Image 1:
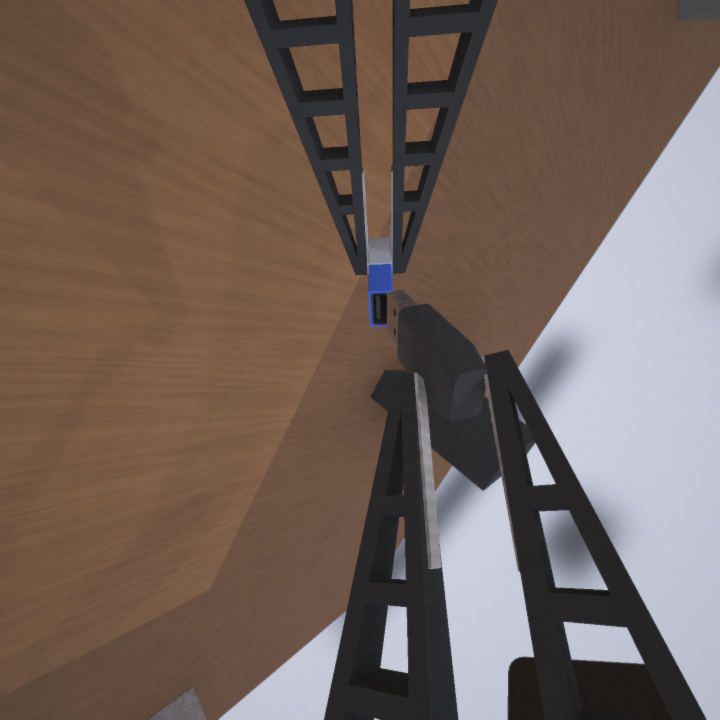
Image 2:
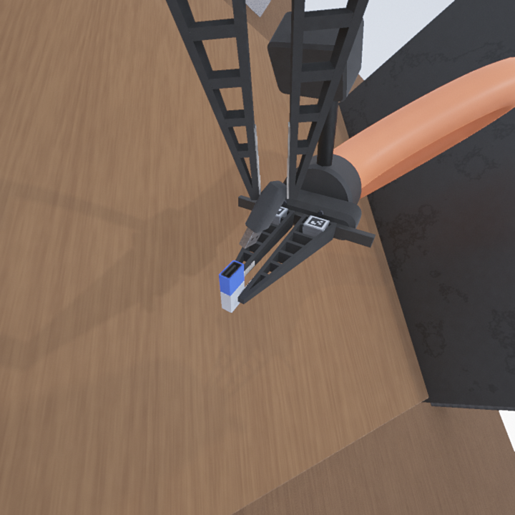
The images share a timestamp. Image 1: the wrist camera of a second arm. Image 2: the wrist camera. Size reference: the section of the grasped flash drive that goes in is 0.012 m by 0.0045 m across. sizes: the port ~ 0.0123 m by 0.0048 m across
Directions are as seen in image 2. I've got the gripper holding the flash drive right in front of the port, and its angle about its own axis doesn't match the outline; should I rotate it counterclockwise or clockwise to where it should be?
Rotate it 3.6° counterclockwise.

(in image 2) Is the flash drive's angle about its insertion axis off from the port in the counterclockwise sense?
No.

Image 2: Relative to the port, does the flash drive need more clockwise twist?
No.

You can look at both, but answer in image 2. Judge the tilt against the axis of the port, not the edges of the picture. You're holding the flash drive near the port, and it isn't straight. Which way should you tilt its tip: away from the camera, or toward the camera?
away

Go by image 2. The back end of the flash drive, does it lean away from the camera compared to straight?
Yes

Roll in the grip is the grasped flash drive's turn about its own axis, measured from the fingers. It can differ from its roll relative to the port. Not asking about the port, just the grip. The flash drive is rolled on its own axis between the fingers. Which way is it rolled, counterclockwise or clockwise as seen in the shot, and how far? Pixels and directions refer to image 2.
Clockwise, 29.6°

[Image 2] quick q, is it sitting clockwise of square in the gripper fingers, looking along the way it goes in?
yes

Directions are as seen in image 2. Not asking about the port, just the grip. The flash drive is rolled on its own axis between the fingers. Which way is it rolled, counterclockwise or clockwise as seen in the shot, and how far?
Clockwise, 29.6°

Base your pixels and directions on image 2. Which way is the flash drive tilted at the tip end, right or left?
Left

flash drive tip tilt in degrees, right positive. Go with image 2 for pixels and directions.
-24.7

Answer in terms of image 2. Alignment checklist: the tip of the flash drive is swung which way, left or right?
left

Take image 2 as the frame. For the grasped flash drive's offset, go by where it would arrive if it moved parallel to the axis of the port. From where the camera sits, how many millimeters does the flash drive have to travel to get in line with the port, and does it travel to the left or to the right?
9.0 mm, to the left

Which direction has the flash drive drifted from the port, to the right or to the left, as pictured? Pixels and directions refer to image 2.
It has drifted to the right.

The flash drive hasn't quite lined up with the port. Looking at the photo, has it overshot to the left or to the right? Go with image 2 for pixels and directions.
It has overshot to the right.

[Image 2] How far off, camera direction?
7.0 mm too far from the camera.

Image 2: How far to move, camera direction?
7.0 mm toward the camera.
